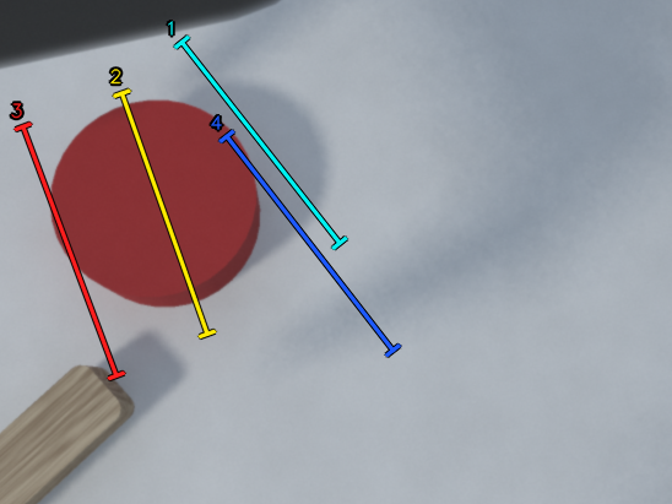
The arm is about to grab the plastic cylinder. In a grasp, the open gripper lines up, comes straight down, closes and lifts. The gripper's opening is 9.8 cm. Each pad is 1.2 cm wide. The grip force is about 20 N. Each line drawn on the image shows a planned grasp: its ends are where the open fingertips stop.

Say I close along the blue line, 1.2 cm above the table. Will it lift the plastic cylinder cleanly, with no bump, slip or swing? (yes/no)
no
